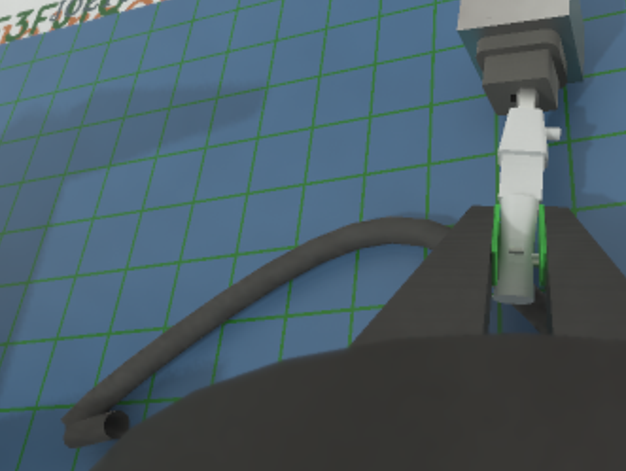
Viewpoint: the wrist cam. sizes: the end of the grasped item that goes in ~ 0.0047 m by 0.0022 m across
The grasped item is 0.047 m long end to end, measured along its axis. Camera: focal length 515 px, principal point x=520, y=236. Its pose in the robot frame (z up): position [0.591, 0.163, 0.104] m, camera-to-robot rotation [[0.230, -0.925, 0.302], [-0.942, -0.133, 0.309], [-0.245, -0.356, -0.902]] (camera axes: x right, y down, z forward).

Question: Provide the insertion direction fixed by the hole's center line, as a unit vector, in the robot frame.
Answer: [0.98, 0.17, 0.00]
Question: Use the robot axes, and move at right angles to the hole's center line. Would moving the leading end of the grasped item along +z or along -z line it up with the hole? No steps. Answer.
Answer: -z
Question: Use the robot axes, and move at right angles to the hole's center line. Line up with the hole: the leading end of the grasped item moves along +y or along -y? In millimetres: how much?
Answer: +y, 2.2 mm
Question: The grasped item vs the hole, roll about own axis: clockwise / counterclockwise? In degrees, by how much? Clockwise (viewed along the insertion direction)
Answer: Hard to tell from this view: probably between 44° clockwise and 9° clockwise. I'd look again from closer, or from another side.
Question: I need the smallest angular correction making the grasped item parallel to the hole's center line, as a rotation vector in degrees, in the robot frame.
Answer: [0, 0, 0]
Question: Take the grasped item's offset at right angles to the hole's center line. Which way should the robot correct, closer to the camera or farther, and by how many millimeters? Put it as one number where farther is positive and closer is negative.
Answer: +3.0 mm
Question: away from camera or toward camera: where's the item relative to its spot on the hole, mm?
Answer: toward camera, 3.0 mm
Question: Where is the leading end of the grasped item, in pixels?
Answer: x=527, y=90
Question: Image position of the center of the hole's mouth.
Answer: x=520, y=97
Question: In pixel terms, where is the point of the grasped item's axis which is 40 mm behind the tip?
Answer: x=515, y=265
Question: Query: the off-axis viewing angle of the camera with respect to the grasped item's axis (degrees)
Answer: 54°
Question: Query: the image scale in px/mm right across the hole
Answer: 4.5
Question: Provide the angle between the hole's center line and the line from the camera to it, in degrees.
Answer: 54°
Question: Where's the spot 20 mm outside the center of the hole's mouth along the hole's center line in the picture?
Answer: x=514, y=177
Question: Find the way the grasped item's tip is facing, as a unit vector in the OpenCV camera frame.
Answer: [0.06, -0.93, 0.35]
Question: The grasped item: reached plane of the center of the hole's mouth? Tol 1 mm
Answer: yes
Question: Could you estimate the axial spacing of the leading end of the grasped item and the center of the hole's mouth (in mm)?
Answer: 0.2 mm
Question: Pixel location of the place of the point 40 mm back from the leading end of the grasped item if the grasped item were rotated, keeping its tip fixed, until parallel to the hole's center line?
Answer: x=515, y=265
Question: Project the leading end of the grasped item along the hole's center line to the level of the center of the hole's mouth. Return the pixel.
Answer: x=527, y=89
